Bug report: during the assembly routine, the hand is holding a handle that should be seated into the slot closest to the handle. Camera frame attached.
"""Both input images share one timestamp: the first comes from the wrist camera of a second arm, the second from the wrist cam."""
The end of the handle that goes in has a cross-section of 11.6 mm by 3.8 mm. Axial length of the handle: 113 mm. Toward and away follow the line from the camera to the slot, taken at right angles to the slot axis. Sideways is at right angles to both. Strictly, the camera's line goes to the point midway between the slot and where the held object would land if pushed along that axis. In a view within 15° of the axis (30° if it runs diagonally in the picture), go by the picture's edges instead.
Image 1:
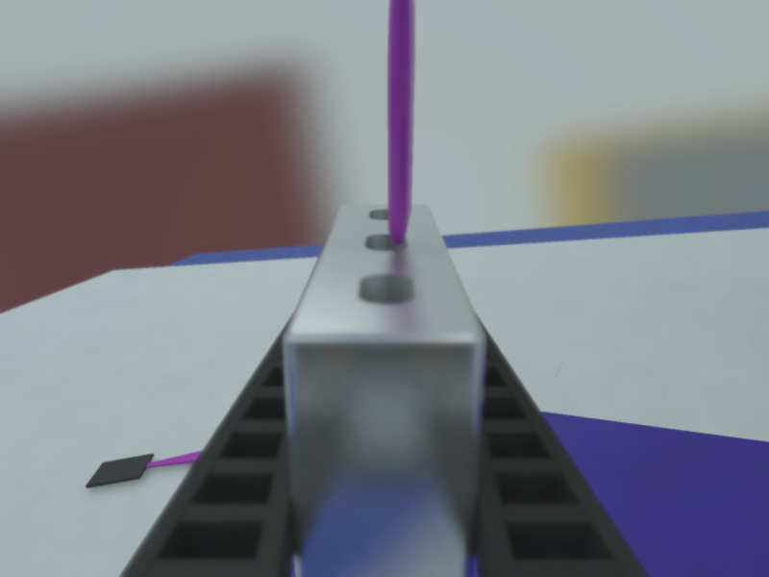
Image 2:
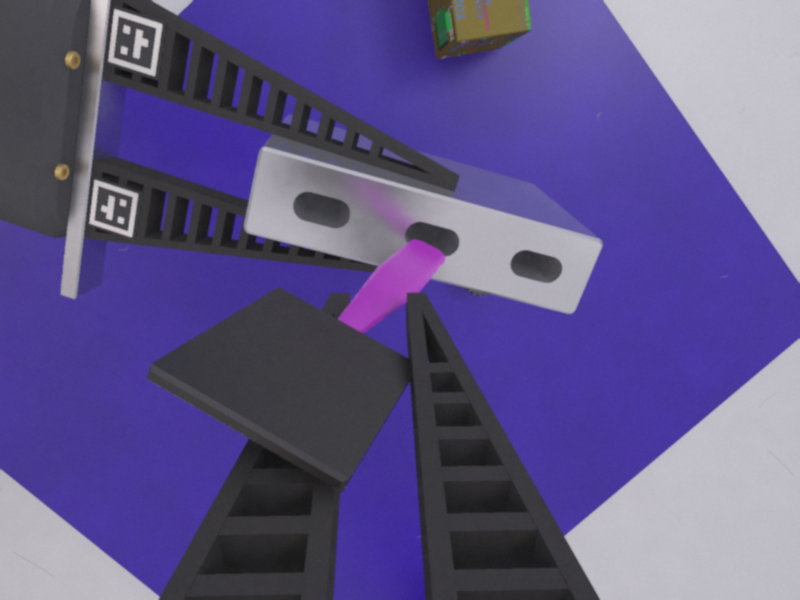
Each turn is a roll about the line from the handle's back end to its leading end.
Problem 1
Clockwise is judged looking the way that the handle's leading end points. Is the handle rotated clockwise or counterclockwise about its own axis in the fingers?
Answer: clockwise
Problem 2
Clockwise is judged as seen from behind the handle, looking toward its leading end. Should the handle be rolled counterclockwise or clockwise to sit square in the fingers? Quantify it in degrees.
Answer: 25° counterclockwise
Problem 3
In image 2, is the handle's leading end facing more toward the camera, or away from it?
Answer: away
